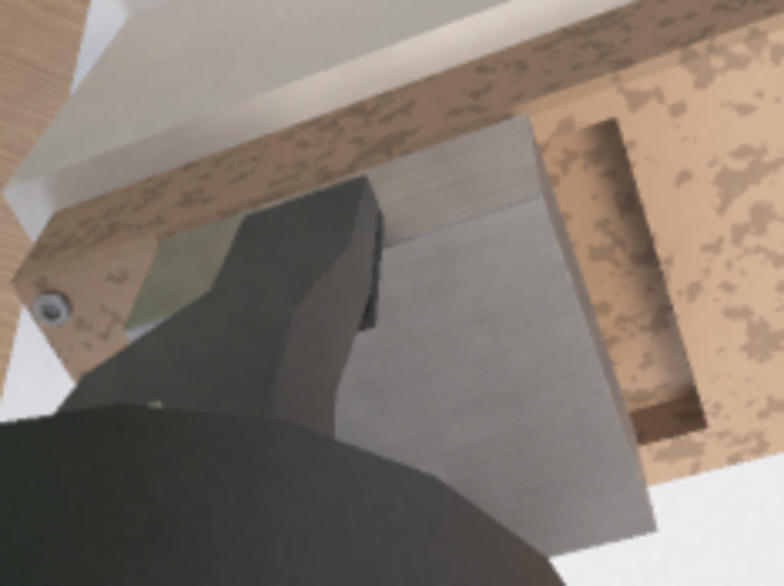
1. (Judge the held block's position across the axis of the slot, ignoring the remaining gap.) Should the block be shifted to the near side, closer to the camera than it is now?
No

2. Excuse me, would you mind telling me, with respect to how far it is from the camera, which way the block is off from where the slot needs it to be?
Too near the camera

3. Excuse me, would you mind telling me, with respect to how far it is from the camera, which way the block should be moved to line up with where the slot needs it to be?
Farther from the camera

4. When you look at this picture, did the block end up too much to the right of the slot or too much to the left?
left

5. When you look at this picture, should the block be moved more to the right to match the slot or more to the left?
right
